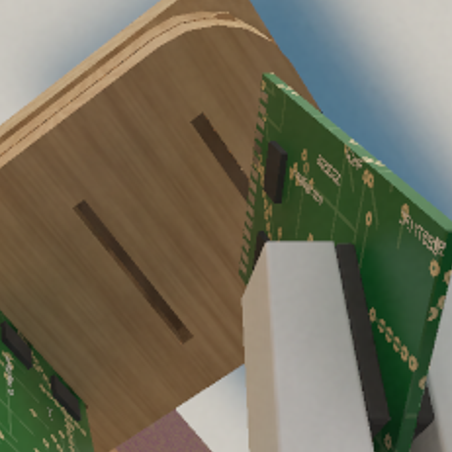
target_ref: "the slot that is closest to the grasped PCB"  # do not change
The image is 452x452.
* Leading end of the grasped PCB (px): [254, 178]
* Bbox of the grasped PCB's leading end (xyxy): [238, 73, 272, 273]
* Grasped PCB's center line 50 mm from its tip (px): [377, 330]
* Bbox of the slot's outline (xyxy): [190, 112, 306, 269]
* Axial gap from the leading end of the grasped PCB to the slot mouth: 7.5 mm
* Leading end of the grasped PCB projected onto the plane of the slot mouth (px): [242, 162]
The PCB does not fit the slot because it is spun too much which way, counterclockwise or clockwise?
clockwise
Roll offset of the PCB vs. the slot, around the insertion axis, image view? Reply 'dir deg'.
cw 38
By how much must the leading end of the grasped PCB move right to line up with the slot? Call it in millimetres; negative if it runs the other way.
2.0
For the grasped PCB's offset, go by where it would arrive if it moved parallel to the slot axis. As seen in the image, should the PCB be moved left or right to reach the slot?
Right
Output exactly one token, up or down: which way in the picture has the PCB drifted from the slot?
up
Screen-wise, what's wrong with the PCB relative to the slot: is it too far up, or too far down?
It's too far up on the screen.
